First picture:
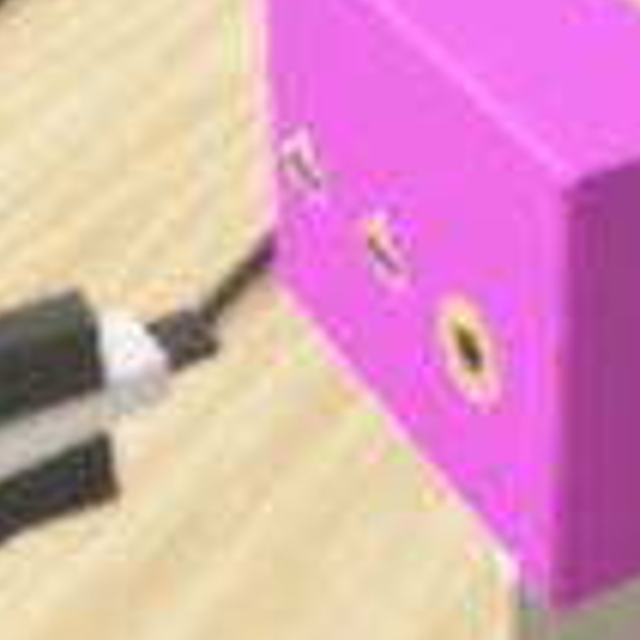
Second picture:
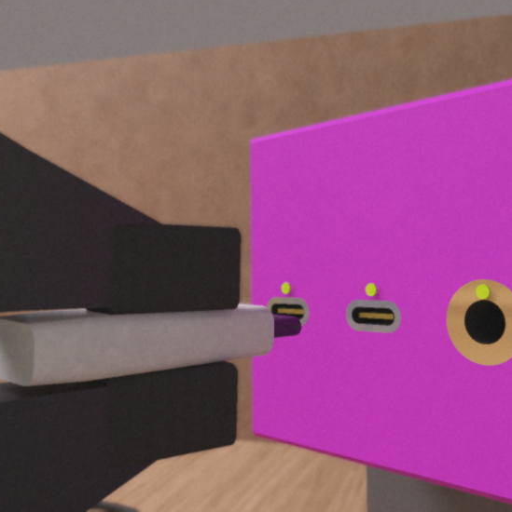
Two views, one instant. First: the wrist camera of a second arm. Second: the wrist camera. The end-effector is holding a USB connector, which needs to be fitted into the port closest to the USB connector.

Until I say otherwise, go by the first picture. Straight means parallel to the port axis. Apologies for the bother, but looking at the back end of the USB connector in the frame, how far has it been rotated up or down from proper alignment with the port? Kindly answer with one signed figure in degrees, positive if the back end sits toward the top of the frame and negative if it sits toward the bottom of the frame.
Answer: -4.0°

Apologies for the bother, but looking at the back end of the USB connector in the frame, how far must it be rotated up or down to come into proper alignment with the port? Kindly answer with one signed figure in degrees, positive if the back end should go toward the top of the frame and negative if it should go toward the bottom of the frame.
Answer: +4.0°

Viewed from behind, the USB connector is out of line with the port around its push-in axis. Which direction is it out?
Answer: Clockwise

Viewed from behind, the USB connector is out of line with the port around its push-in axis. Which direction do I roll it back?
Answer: Counterclockwise

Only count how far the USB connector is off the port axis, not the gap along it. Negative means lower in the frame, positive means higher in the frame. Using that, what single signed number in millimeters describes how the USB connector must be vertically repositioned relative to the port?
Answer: +1.2 mm

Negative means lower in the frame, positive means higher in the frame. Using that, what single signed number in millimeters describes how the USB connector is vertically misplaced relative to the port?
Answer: -1.2 mm

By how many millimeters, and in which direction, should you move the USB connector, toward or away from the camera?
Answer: 1.4 mm away from the camera

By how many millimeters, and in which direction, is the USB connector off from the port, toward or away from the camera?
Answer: 1.4 mm toward the camera

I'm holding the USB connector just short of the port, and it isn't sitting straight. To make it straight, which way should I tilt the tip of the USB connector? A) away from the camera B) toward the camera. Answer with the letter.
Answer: B

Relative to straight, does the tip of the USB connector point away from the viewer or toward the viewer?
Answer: away

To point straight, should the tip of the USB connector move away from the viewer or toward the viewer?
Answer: toward
